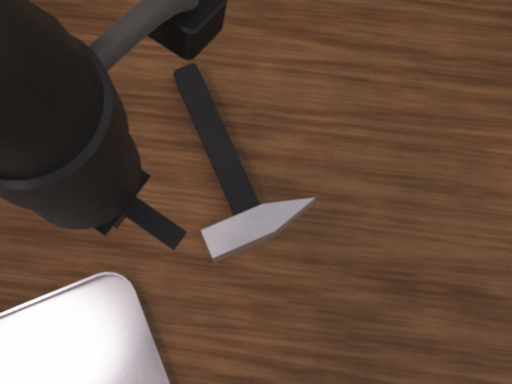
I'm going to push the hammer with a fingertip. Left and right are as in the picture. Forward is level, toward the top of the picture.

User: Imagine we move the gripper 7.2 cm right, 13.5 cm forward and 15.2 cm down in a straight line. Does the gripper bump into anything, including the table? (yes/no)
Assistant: no
